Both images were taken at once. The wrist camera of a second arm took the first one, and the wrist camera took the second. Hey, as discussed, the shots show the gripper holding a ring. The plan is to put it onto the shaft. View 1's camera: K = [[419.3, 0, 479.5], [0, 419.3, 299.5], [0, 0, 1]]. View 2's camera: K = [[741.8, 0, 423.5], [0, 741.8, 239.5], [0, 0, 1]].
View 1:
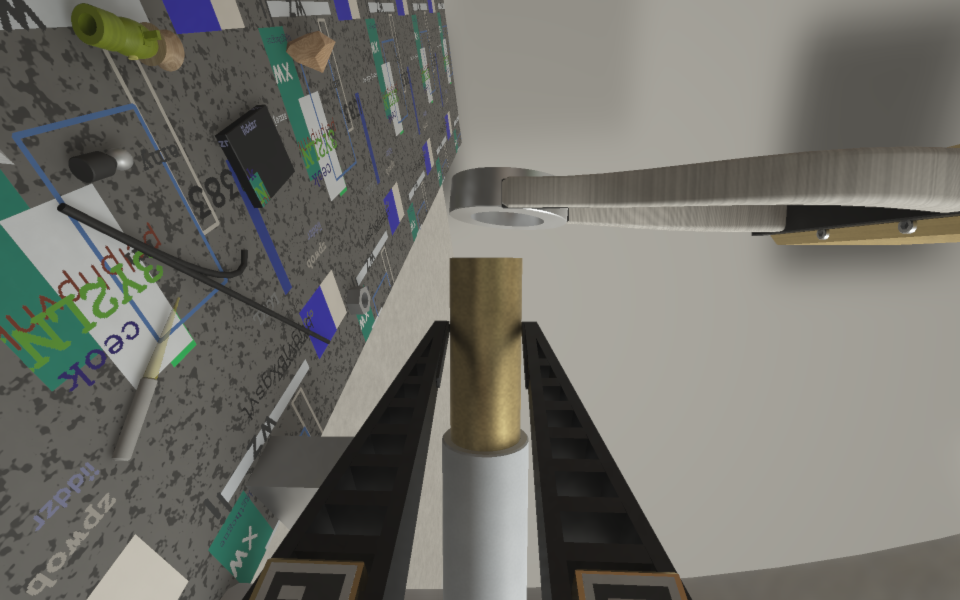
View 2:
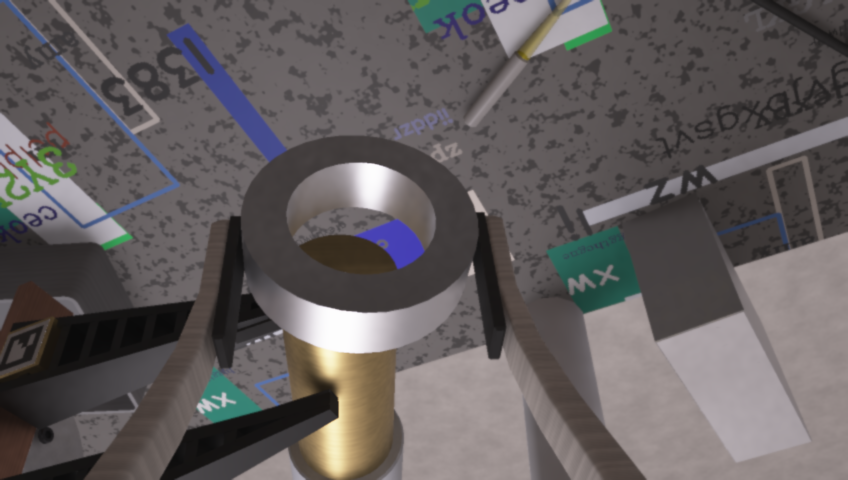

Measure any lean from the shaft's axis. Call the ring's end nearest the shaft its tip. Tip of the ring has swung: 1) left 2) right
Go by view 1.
1
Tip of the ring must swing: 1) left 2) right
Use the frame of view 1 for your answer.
2
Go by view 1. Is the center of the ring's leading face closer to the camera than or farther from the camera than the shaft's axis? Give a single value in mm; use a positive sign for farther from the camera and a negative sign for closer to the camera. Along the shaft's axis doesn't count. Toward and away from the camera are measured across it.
4.2
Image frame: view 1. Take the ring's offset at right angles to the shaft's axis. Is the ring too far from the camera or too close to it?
Too far from the camera, by 4.2 mm.
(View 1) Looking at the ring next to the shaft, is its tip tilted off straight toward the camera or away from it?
Its tip is tilted off toward the camera.
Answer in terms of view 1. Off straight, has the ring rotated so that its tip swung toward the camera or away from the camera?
Toward the camera
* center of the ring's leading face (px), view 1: (507, 219)
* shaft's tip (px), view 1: (485, 258)
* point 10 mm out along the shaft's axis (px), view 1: (486, 229)
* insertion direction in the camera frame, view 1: [0.00, 1.00, 0.09]
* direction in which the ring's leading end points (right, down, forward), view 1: [-0.08, 1.00, 0.01]
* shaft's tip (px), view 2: (337, 277)
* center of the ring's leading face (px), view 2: (357, 258)
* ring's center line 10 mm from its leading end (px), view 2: (361, 224)
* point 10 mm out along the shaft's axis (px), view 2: (336, 244)
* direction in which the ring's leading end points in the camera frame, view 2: [-0.14, 0.64, 0.76]
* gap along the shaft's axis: 13.8 mm
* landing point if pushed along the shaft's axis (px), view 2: (358, 304)
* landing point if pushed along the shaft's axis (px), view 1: (506, 258)
